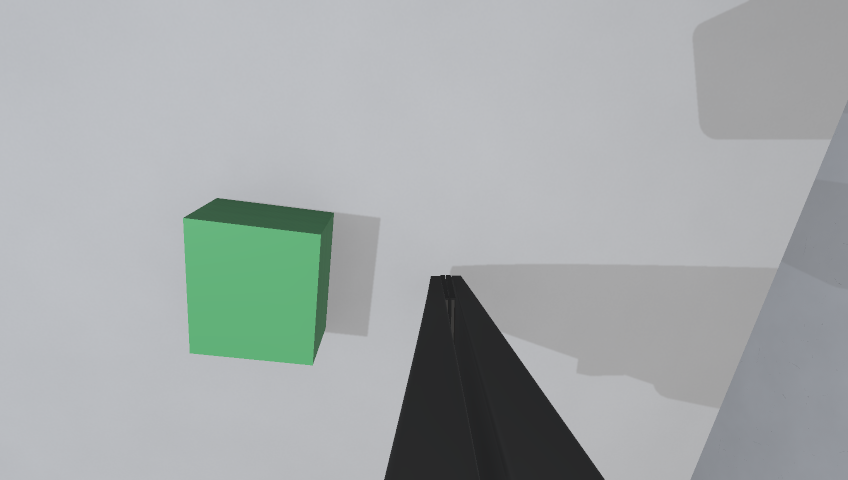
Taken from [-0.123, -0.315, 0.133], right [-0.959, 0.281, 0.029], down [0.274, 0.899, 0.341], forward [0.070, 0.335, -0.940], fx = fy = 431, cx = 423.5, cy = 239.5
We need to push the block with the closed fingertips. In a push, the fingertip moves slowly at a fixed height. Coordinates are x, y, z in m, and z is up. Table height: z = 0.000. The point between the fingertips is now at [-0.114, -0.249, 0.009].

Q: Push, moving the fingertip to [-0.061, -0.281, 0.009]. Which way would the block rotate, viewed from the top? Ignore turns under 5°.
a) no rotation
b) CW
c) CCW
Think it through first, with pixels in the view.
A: The push goes from [445, 297] to [248, 255].
In the view, it goes mostly left.
The center of mass is at [264, 280].
The push's line passes above the center of mass.
Pushing left, above the center of mass, turns it counterclockwise.
Answer: c
